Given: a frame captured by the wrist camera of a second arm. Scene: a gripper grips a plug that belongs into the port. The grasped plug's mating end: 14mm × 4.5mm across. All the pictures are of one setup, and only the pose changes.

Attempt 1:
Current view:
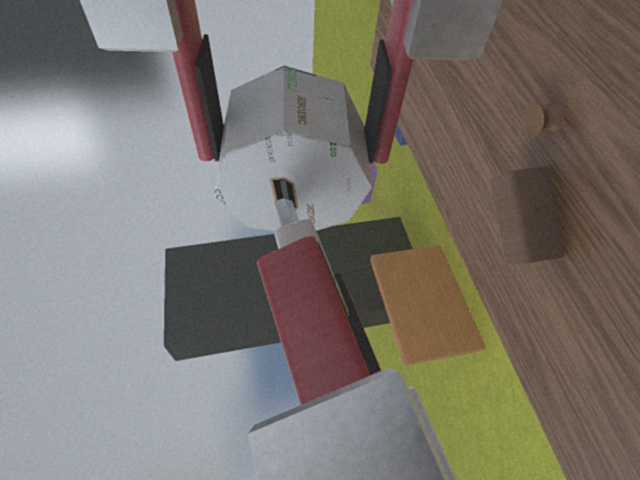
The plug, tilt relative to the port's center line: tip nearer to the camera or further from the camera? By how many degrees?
nearer, 1.6°
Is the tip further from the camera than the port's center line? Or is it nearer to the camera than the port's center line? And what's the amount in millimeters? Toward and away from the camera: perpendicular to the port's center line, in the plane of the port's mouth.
further, 2 mm
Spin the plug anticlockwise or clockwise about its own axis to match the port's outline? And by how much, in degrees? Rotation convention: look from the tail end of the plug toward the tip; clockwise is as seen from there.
clockwise, 0.4°
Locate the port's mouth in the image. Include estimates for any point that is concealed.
[285, 196]
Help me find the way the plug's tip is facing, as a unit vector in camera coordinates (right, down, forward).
[-0.33, -0.82, 0.46]

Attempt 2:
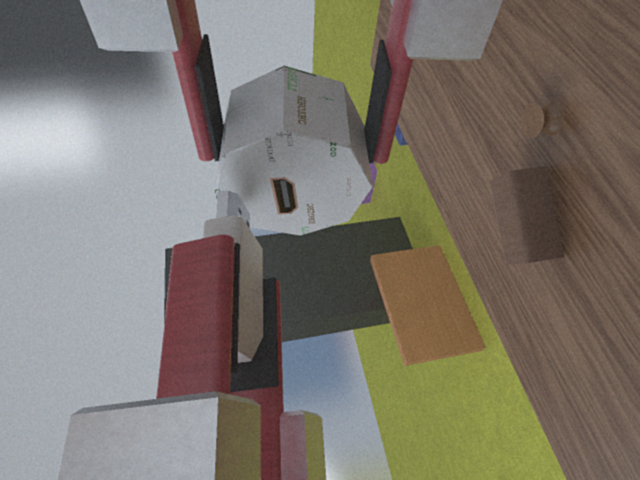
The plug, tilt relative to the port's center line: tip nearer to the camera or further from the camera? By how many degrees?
nearer, 4.1°
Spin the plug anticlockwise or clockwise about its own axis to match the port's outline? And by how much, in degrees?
clockwise, 6.5°
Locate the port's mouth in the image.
[285, 196]
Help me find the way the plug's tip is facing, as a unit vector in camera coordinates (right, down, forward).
[-0.07, -0.88, 0.47]

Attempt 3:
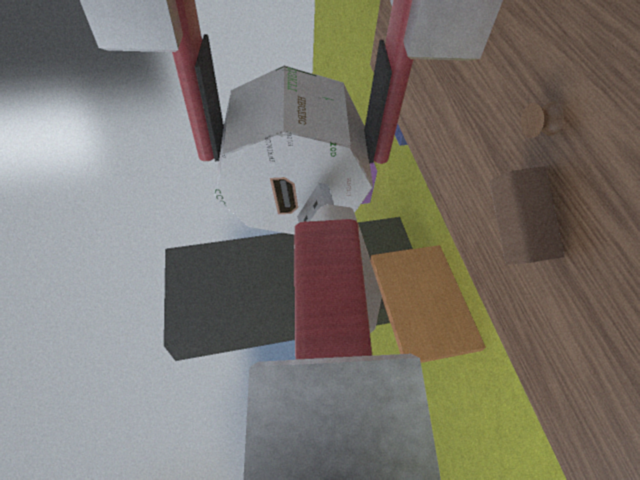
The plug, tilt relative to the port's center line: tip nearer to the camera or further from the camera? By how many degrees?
further, 0.4°
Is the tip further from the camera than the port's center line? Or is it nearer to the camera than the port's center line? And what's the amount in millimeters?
0 mm
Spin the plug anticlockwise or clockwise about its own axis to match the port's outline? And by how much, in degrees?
anticlockwise, 28.8°
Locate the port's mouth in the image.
[285, 196]
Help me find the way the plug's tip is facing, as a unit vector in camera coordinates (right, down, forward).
[-0.21, -0.82, 0.52]

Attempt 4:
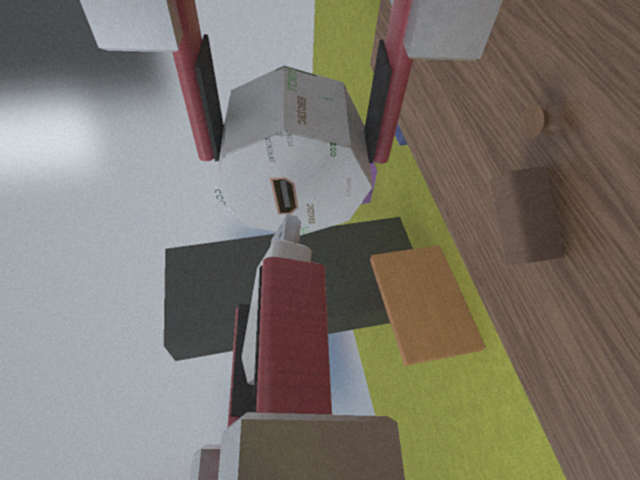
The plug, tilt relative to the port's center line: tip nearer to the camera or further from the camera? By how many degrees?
nearer, 2.4°
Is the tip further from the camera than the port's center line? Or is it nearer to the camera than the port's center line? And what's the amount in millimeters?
further, 3 mm
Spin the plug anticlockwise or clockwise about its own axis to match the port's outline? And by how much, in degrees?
anticlockwise, 24.5°
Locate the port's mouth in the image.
[285, 196]
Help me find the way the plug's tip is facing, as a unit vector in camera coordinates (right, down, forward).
[0.08, -0.86, 0.51]

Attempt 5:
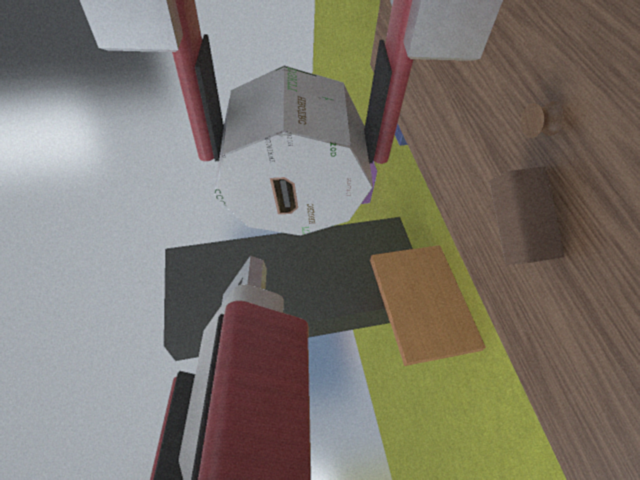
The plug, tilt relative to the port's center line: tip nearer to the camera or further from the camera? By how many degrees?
further, 12.6°
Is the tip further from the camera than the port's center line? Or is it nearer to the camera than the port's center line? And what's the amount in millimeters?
nearer, 9 mm
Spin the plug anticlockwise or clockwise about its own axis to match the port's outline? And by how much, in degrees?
anticlockwise, 34.5°
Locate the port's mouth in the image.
[285, 196]
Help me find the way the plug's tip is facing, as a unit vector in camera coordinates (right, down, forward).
[-0.04, -0.71, 0.71]
